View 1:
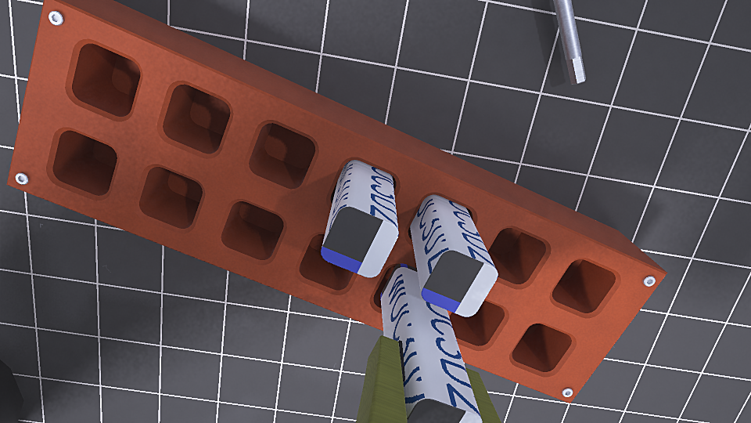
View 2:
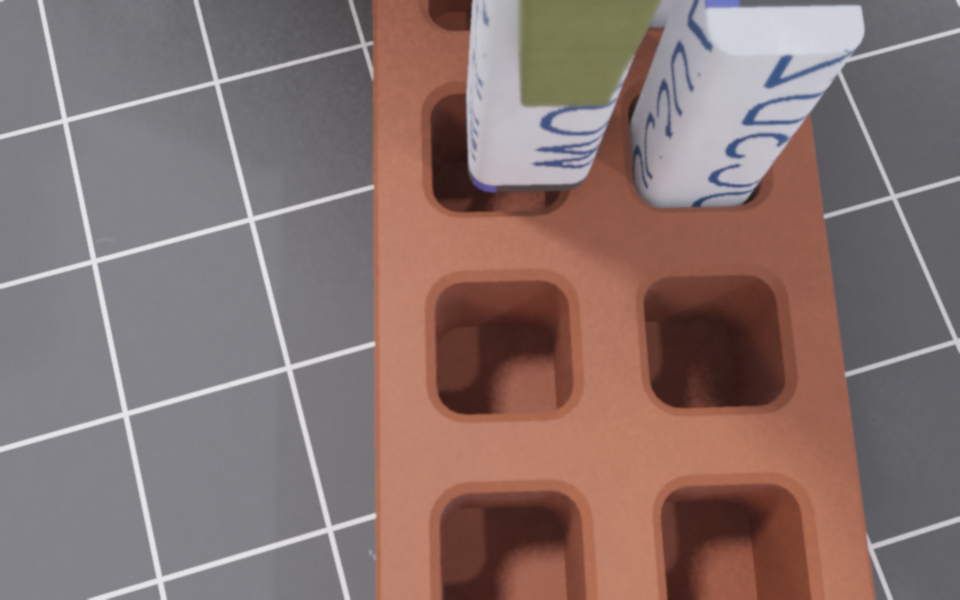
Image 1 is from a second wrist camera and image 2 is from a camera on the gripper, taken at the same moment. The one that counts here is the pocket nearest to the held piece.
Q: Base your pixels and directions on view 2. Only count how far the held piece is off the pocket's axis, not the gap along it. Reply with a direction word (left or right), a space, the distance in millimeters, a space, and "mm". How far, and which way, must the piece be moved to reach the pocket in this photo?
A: left 4.5 mm

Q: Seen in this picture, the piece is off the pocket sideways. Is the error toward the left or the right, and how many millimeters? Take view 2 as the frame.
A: Toward the right, 4.5 mm

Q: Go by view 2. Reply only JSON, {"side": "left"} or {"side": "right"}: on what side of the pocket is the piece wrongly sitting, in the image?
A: {"side": "right"}

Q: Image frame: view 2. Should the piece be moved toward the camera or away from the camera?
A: toward the camera

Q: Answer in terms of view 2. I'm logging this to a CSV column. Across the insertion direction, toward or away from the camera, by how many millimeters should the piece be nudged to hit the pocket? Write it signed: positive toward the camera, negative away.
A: 1.0
